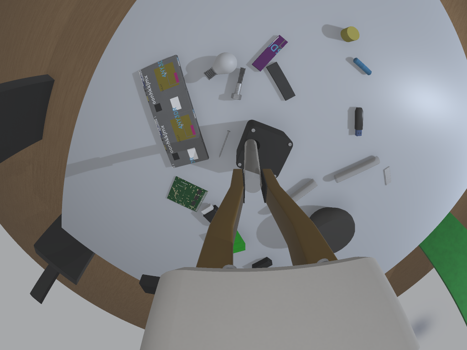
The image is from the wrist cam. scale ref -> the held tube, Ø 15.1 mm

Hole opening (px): (254, 145)
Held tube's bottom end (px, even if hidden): (250, 144)
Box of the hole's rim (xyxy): [247, 139, 260, 151]
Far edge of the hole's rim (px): (255, 151)
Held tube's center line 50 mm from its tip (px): (251, 161)
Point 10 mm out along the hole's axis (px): (254, 148)
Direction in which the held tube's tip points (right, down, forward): [0.06, -0.50, 0.86]

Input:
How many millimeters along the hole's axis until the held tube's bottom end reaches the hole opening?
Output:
Unclear at this size: probably 0 to 19 mm. A closer look would help.
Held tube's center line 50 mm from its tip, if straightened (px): (253, 159)
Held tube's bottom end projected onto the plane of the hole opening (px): (250, 143)

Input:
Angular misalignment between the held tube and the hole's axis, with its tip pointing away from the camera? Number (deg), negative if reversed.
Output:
-1

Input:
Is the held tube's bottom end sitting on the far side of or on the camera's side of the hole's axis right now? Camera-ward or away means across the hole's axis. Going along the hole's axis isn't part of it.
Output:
Camera's side

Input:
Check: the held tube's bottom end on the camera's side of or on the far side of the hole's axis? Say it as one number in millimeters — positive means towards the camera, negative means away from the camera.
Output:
3.3

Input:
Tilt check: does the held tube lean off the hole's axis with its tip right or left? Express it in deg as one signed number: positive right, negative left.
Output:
3
